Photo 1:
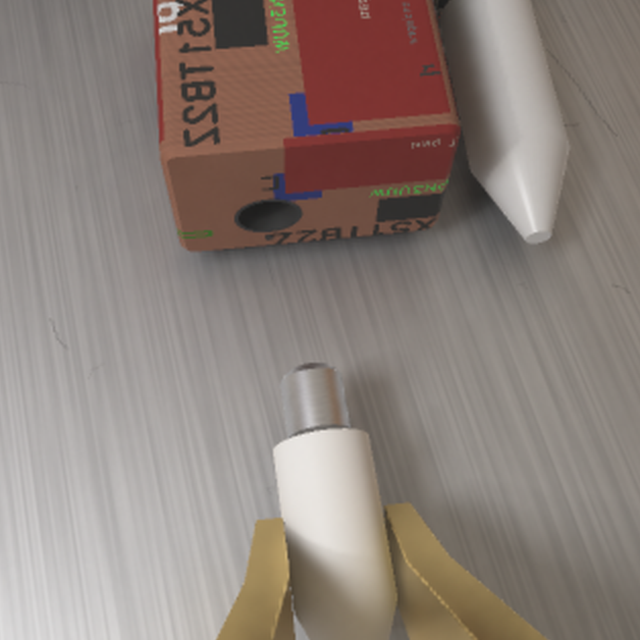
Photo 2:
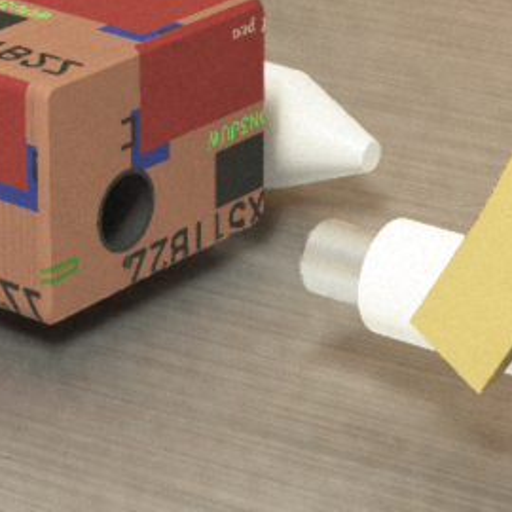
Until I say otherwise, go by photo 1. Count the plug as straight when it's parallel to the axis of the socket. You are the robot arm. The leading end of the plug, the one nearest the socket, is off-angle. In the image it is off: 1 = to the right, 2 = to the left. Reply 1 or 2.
2

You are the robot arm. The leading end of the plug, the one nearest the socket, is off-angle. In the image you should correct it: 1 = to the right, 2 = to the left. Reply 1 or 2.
1

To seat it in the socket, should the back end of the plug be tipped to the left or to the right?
left

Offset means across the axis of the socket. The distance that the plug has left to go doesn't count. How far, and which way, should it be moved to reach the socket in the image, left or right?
4.7 mm left

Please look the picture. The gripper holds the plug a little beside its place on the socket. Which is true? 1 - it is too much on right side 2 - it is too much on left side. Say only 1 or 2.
1

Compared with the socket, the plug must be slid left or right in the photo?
Left
